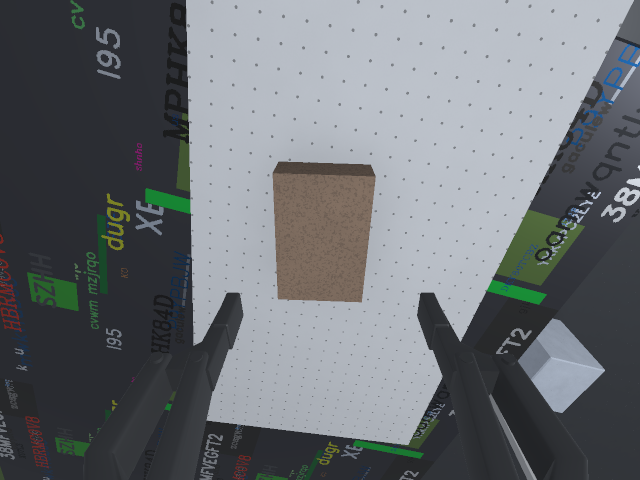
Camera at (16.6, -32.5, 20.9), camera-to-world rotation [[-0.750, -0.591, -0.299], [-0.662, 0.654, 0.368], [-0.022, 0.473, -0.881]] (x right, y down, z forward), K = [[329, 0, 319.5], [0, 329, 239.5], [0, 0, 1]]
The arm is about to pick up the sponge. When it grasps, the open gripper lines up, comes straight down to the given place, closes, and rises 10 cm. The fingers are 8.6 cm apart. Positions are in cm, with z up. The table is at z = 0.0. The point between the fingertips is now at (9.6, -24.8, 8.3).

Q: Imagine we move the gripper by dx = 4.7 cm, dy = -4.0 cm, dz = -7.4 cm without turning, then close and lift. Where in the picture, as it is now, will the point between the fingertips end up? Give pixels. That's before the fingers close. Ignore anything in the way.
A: (315, 144)

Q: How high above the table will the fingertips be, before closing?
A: 0.9 cm

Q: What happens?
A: The fingers miss it, and close on air.
